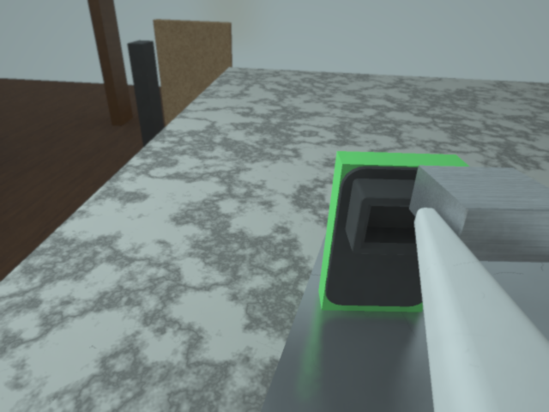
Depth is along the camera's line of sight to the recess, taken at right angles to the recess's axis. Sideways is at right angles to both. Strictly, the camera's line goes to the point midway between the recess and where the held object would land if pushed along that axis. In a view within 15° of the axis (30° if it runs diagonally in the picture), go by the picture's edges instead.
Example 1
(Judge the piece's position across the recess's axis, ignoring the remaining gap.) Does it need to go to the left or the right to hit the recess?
left
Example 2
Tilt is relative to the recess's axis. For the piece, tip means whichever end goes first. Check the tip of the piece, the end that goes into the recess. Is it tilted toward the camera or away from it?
Away from it
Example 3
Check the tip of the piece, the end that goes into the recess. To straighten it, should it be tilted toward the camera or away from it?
Toward the camera
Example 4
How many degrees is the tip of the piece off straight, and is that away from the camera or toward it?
3°, away from the camera
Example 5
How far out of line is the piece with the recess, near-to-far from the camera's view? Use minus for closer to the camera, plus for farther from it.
-7.7 mm
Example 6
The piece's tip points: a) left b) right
a
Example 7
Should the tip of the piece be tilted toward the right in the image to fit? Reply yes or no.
yes
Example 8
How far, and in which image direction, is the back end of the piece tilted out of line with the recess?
3° to the right
